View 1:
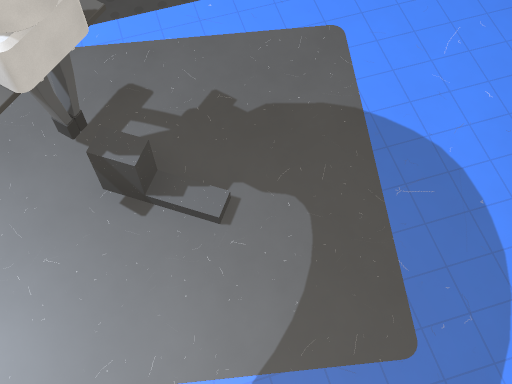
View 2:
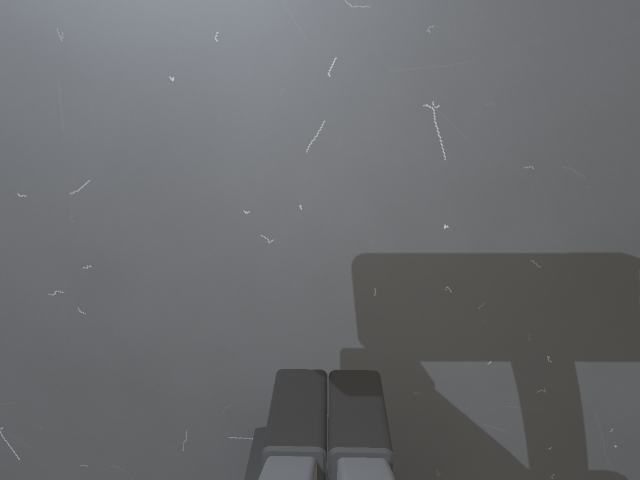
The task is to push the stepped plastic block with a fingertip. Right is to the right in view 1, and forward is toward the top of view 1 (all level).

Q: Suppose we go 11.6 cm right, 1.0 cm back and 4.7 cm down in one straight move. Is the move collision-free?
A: No.
